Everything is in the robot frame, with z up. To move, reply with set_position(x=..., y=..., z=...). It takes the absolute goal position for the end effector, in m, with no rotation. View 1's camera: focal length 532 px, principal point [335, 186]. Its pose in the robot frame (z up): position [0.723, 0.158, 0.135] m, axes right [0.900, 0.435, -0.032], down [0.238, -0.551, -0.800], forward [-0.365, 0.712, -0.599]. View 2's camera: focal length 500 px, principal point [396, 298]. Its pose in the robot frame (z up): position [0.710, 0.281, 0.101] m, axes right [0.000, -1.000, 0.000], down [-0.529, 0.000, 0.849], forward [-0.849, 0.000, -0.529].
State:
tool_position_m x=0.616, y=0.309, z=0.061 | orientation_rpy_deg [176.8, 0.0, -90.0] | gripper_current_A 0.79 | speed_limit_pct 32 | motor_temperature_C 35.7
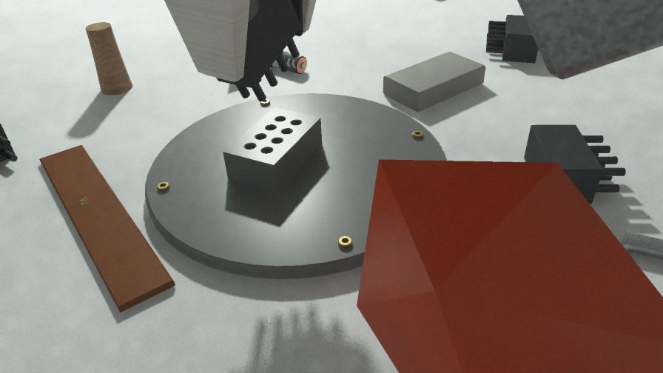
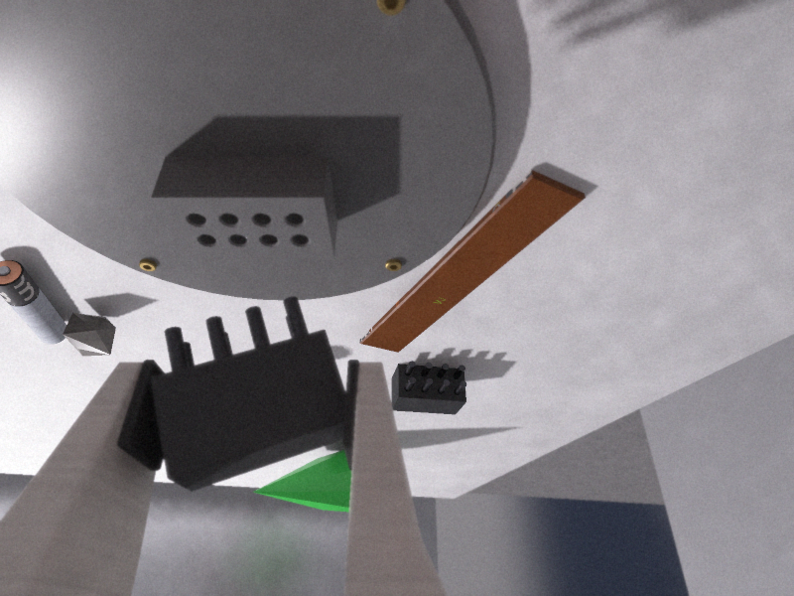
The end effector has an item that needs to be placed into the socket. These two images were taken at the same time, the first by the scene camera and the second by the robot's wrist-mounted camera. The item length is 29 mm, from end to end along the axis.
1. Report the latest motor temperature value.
35.7 C
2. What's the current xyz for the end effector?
x=0.616, y=0.309, z=0.061
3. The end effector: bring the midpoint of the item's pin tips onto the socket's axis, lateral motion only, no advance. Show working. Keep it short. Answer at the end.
Now at x=0.616, y=0.309, z=0.061
Move by x=-0.004, y=0.002, z=0.000
x: 0.616 - 0.004 = 0.612
y: 0.309 + 0.002 = 0.311
z: 0.061 + 0.000 = 0.061
So: set_position(x=0.612, y=0.311, z=0.061)
